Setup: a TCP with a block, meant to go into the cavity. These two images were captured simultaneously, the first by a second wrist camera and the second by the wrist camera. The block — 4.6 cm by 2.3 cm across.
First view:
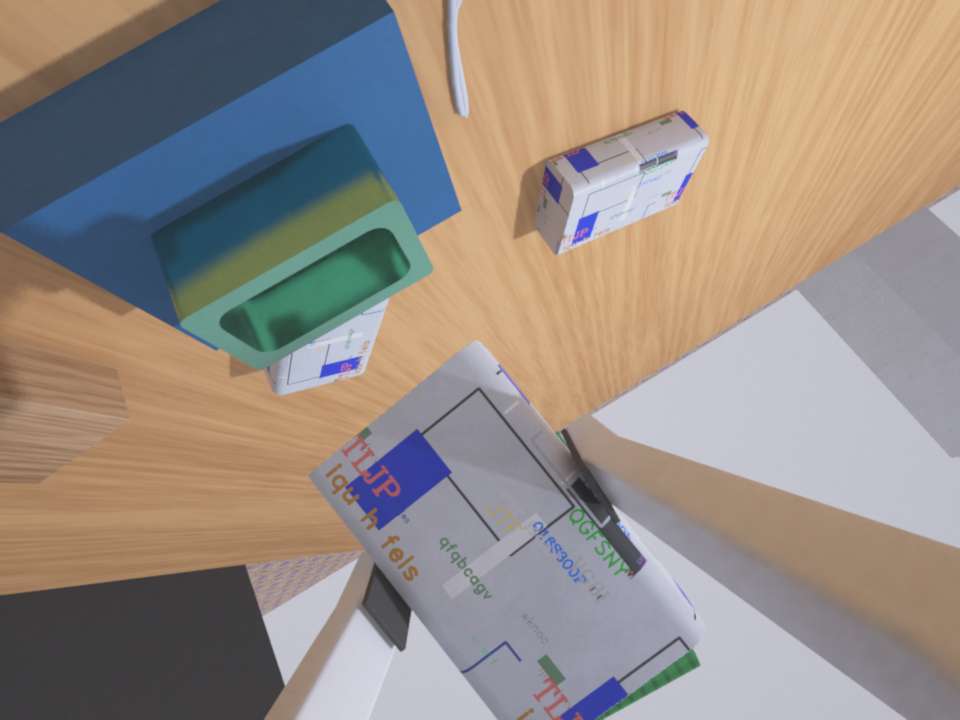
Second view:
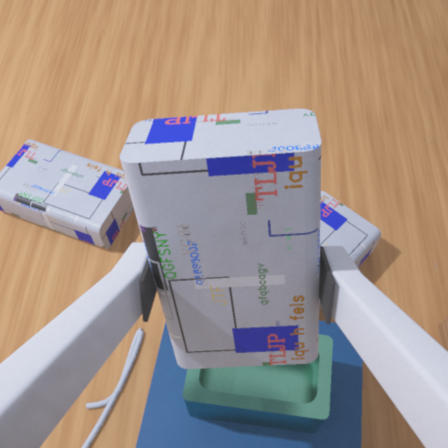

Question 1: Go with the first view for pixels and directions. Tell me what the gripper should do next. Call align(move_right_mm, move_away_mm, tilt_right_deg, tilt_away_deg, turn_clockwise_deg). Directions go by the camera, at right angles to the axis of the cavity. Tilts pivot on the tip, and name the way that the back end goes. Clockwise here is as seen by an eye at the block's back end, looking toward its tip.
align(-5.0, 5.1, -12, -17, 8)
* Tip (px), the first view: (399, 405)
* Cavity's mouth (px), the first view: (321, 294)
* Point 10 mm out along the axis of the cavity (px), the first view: (335, 324)
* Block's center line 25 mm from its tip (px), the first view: (468, 493)
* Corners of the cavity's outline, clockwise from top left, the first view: (209, 321), (385, 221), (415, 271), (266, 356)
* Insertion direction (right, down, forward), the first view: [-0.47, -0.80, 0.37]
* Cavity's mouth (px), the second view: (260, 366)
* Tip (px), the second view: (247, 338)
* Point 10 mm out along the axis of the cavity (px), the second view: (261, 358)
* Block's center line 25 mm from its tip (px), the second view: (240, 284)
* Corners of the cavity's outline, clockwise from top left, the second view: (207, 330), (320, 346), (316, 405), (196, 388)
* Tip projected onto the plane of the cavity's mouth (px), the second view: (244, 374)
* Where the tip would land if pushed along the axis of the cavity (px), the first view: (334, 275)
